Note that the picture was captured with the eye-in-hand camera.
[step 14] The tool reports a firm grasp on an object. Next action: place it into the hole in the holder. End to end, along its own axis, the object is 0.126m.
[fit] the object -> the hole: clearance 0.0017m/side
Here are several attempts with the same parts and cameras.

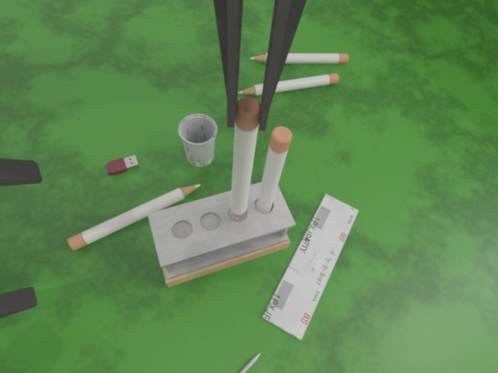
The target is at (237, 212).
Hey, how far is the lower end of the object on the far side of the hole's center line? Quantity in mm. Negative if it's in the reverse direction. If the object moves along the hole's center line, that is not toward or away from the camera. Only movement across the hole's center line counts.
-6
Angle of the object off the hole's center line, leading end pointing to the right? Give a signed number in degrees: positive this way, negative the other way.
0.1

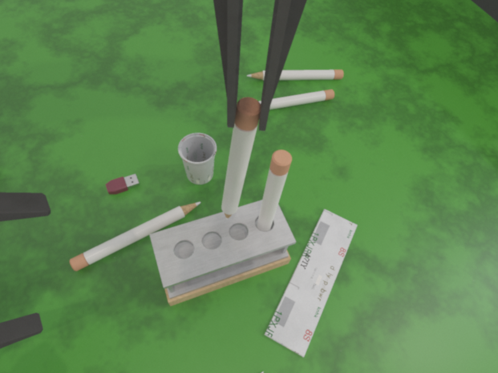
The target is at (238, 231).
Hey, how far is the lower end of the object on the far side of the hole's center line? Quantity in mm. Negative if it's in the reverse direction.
5
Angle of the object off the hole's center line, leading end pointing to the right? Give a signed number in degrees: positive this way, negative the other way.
-3.9

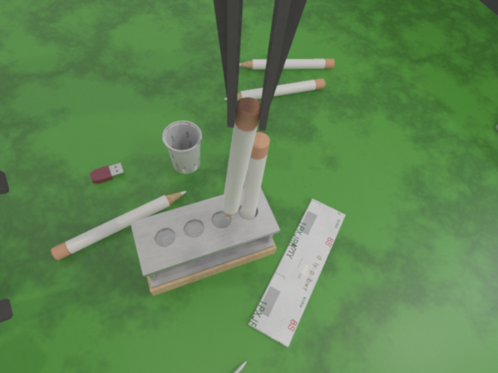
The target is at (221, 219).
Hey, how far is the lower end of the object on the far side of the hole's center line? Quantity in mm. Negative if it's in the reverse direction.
-1
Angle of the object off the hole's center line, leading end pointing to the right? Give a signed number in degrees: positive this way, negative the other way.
-3.6

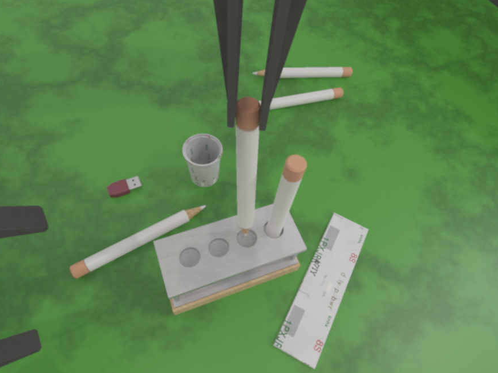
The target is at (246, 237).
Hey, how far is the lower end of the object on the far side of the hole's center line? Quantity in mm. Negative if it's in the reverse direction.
1
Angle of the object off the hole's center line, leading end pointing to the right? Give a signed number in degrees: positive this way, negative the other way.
4.1

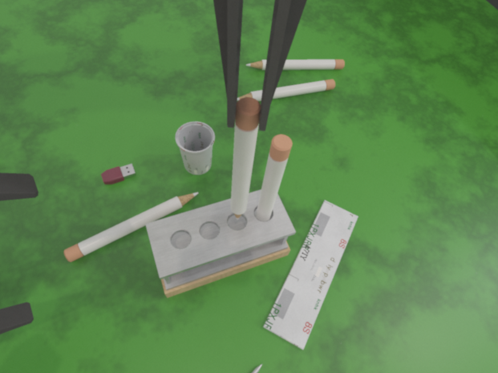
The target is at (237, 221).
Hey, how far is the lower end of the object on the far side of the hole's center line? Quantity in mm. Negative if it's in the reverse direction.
2
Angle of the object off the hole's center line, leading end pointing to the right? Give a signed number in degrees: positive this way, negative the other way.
0.3

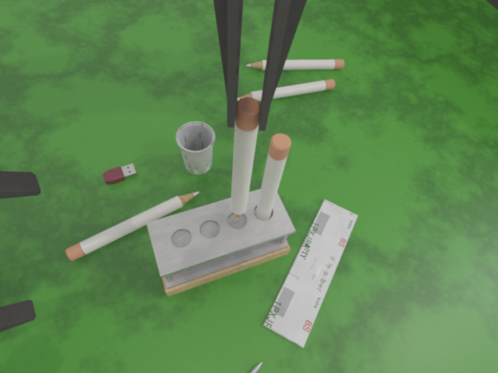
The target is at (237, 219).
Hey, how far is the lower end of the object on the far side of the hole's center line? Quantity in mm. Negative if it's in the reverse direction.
0
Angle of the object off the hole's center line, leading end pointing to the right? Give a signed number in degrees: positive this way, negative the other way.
0.0

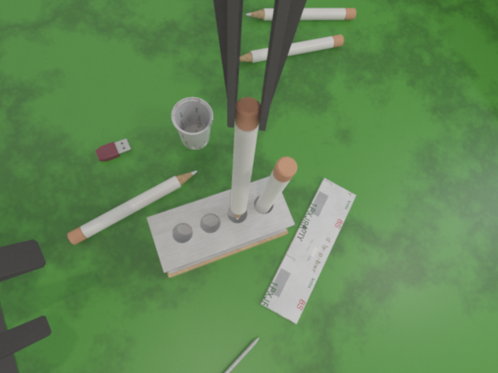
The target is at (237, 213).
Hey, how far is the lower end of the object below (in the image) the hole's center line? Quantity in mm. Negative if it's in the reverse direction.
5
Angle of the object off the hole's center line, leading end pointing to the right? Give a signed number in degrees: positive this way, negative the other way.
1.3

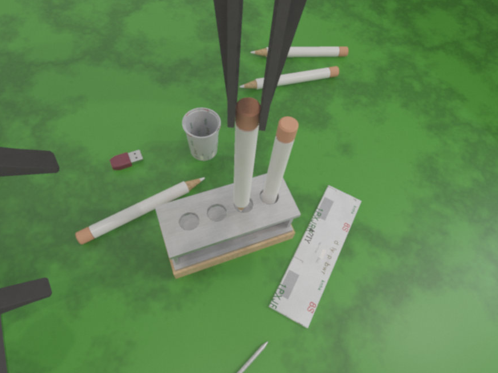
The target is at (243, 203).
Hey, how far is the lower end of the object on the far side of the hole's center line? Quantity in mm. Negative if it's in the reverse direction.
-7
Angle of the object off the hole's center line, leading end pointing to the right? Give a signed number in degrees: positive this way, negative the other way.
0.8
